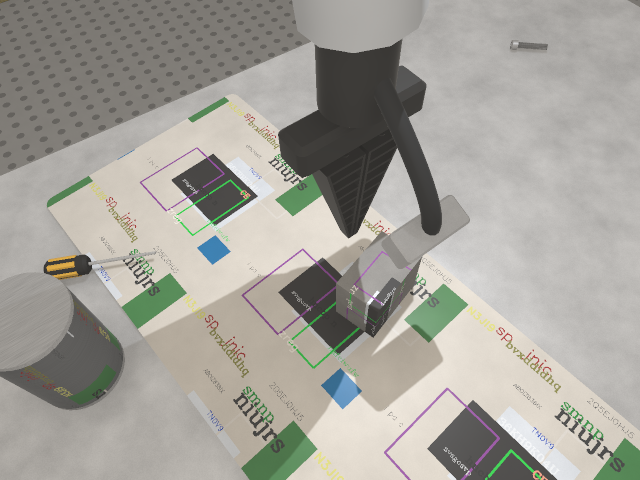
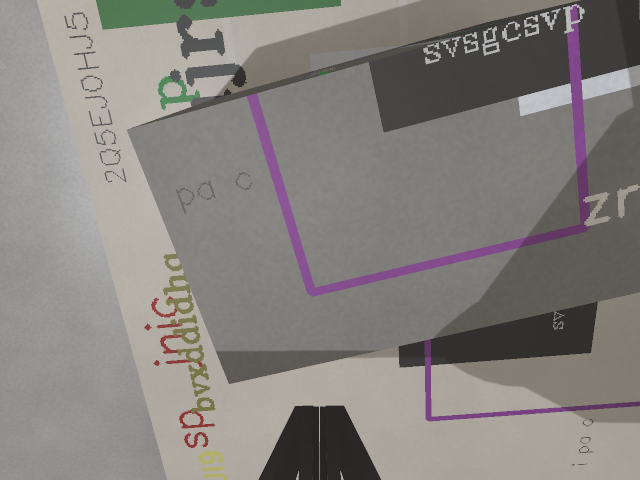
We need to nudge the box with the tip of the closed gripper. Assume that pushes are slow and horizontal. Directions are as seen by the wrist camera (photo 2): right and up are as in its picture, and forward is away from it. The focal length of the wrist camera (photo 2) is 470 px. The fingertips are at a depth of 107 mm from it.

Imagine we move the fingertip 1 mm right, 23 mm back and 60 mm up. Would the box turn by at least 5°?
Yes.

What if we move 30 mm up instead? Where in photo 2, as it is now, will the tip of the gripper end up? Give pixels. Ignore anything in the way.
[319, 297]
